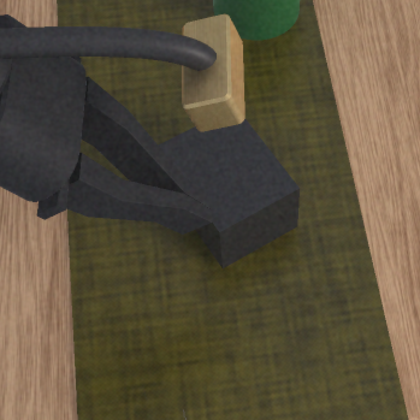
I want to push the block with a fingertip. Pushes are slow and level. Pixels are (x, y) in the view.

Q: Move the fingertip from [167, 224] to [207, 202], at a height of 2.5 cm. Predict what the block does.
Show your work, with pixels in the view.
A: In the view, it goes mostly right.
The center of mass is at [229, 186].
The push's line passes through the center of mass.
Pushing right, through the center of mass, slides it with almost no turn.
Answer: It slides along with almost no turn.
